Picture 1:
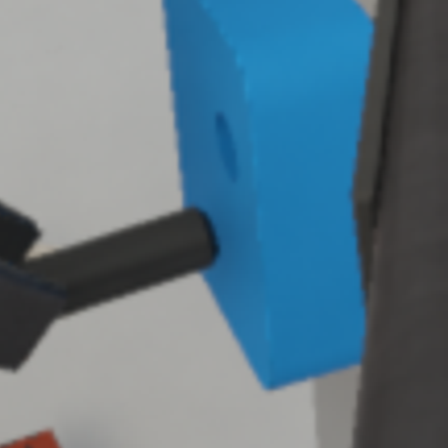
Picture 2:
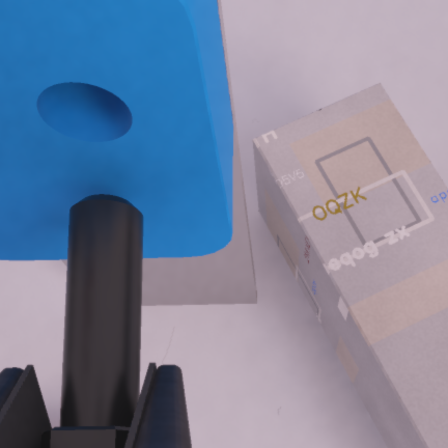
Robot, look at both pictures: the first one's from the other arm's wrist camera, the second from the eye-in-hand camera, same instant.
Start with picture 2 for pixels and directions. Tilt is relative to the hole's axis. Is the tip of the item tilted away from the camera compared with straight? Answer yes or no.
no
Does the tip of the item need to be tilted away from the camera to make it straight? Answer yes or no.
yes
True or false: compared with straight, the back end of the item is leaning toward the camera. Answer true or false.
false
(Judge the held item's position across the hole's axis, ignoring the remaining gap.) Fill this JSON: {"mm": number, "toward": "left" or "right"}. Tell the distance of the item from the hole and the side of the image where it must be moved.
{"mm": 4, "toward": "left"}
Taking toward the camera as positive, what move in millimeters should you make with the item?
16 mm
